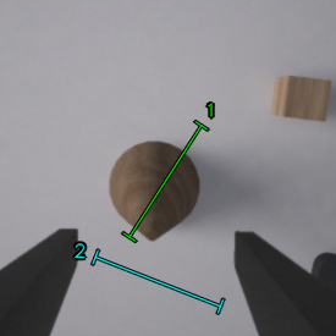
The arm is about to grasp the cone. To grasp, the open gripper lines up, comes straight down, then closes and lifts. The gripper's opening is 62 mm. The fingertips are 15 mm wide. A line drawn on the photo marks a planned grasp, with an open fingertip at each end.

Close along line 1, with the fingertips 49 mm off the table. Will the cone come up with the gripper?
Yes.
